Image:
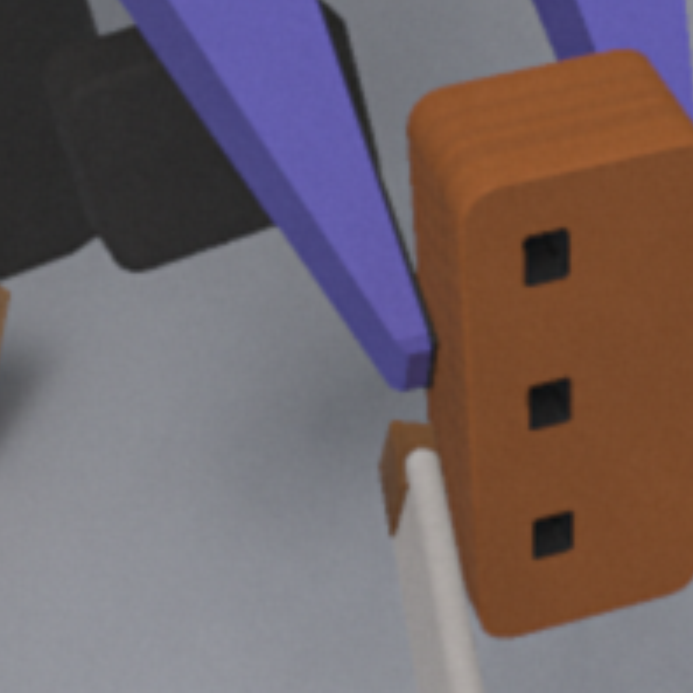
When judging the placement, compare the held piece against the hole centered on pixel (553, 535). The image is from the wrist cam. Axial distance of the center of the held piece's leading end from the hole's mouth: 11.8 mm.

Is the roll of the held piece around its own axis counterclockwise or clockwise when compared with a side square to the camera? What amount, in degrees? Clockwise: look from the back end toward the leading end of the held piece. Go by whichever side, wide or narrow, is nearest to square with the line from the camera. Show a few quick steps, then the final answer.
Across its leading end, its midline runs from [383, 443] to [428, 448]
Square to the camera, that would run from [383, 449] to [428, 441]
So it's rolled about 20° clockwise
Answer: clockwise, 20°
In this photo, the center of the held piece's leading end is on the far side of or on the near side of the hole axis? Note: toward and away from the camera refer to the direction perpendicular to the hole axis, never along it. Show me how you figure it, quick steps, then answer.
Leading end at [405, 445], hole at [553, 535]
Gap along the axis ≈ 11.8 mm
Pushed straight in, it lands at [368, 362]
Its miss has a component of 235.1 px to the near side
Scale that way ≈ 7.35 px/mm
Offset = 235.1 / 7.35 = 32.0 mm
Answer: near side
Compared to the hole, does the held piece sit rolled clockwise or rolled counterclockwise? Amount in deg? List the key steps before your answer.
Across its leading end, its midline runs from [383, 443] to [428, 448]
Matched to the hole, that would run from [382, 448] to [428, 442]
So it's rolled about 17° clockwise
Answer: clockwise, 17°
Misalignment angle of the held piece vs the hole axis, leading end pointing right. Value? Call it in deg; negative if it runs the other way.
+8
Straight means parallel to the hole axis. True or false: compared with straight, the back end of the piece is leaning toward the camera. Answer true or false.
true
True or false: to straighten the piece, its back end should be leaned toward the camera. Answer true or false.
false
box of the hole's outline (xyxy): [531, 508, 574, 561]
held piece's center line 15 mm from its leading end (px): [426, 558]
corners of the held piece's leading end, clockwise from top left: [389, 418], [434, 422], [421, 472], [376, 468]
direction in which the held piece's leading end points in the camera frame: [-0.14, -0.58, 0.80]
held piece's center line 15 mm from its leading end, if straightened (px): [458, 563]
